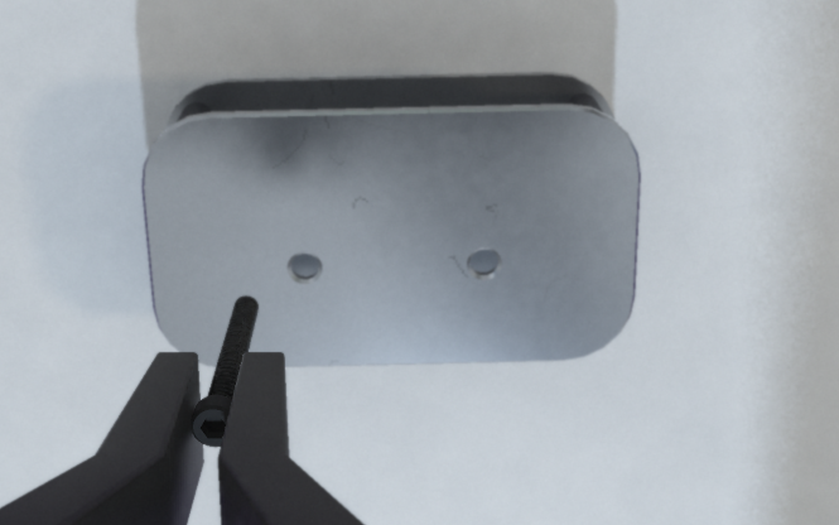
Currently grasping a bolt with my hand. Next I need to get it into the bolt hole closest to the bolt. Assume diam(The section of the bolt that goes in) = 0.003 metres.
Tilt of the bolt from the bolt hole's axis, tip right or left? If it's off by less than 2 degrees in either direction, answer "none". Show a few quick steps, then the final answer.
Tip at [246, 306]
20 mm back along its center line: [223, 391]
If it were straight, that would be at [225, 392]
The difference has a component of 1.7 px left
At about 9.83 px/mm, that's 1.7 / 9.83 = 0.2 mm
Its rear end leans asin(0.2 / 20) = 1° that way, so its tip points right
Final answer: none

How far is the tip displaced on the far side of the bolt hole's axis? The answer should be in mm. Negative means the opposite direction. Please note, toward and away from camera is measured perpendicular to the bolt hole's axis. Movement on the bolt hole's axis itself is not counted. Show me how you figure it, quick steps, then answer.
Tip at [246, 306], bolt hole at [304, 268]
Gap along the axis ≈ 24.2 mm
Pushed straight in, it lands at [265, 228]
Its miss has a component of 31.1 px closer to the camera
Scale that way ≈ 6.65 px/mm
Offset = 31.1 / 6.65 = 4.7 mm
Final answer: -4.7
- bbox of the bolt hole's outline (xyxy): [290, 255, 318, 280]
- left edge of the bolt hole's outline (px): [291, 265]
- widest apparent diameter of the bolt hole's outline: 28 px
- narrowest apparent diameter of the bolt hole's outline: 26 px
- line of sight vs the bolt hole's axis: 24 degrees
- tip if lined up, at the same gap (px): [292, 350]
